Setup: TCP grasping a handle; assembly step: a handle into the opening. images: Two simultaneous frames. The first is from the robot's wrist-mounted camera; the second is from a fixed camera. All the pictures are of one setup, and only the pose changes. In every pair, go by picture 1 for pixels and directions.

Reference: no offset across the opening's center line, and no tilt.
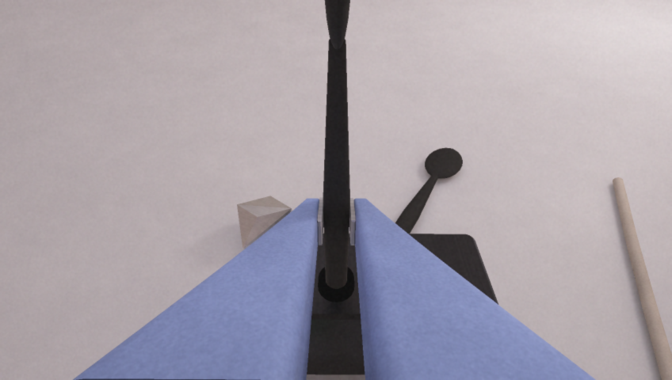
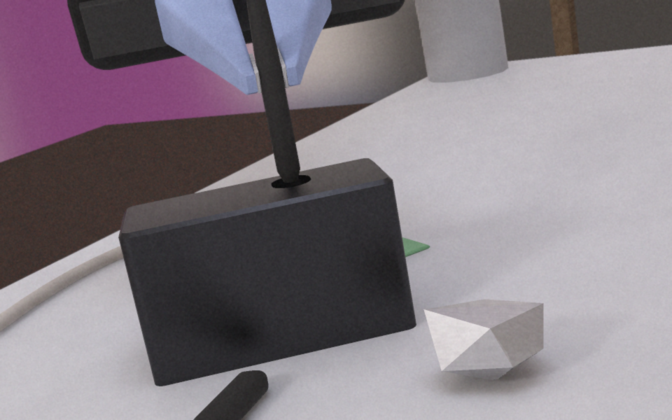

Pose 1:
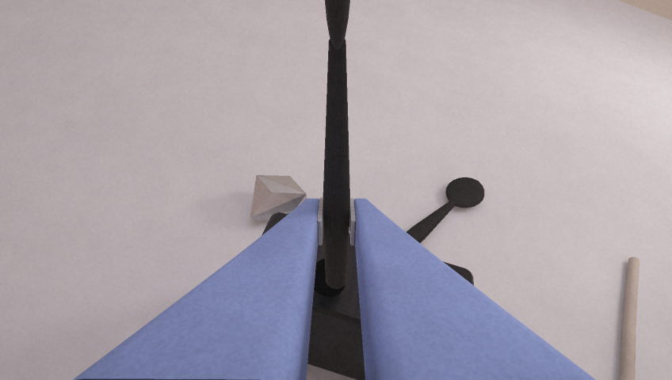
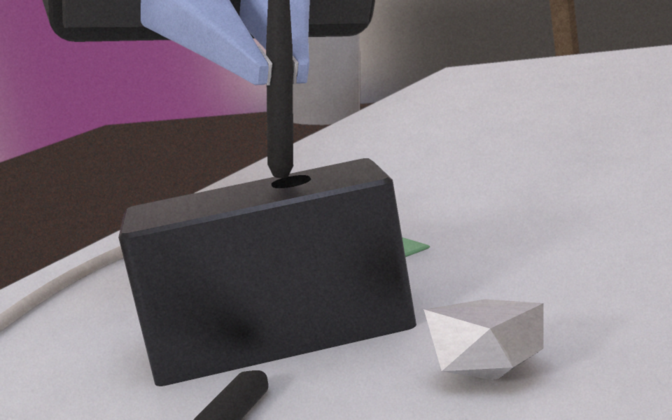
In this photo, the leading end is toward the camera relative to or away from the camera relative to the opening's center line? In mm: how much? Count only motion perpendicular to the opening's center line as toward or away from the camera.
Toward, 2.2 mm
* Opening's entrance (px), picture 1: (329, 276)
